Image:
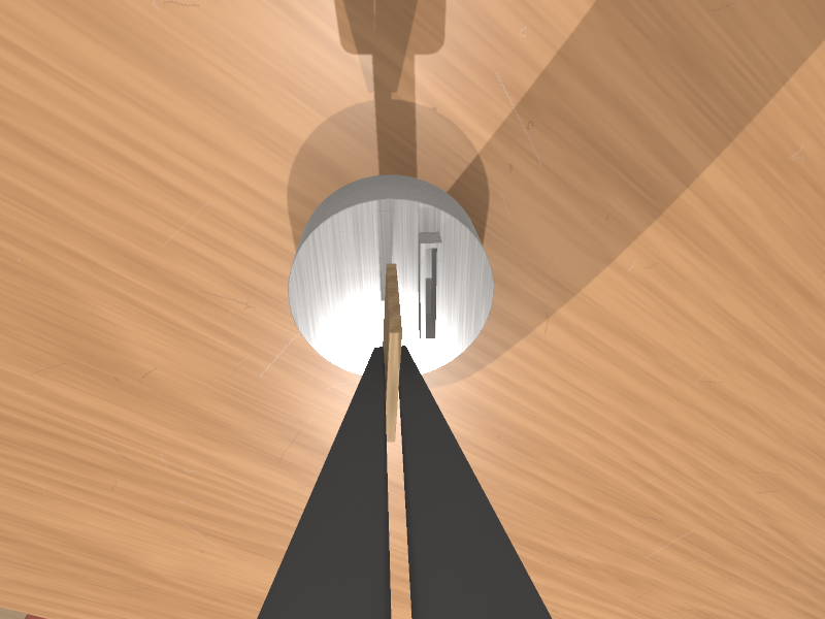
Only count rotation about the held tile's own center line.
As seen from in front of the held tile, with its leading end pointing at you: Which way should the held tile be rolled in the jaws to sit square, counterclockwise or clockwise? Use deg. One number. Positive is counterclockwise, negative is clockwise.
-5

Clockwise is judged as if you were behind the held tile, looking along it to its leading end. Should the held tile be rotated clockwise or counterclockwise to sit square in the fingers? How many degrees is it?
5° counterclockwise
